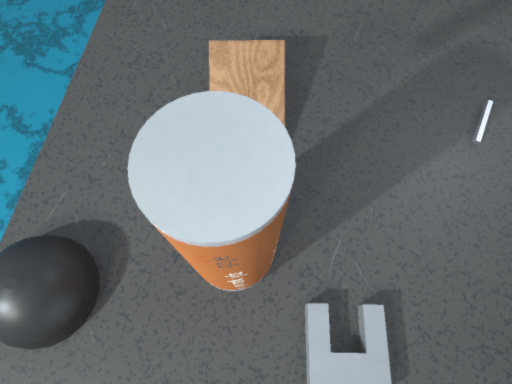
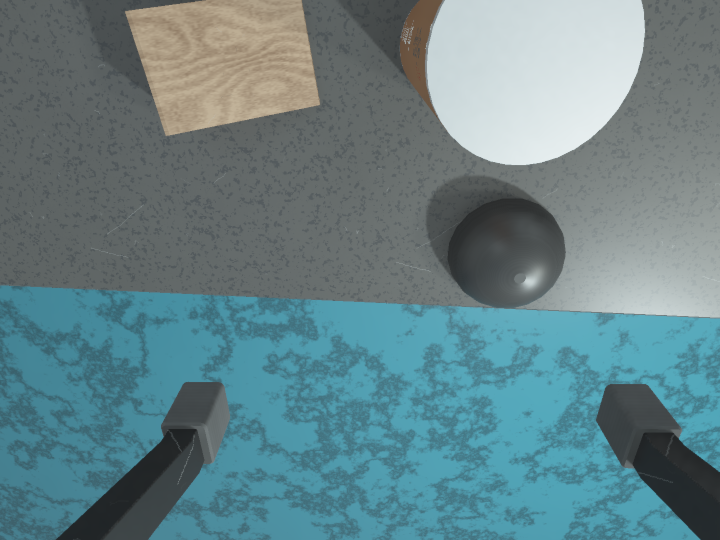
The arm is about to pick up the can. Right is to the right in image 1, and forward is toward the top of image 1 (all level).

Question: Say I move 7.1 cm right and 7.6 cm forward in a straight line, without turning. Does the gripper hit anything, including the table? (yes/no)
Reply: no
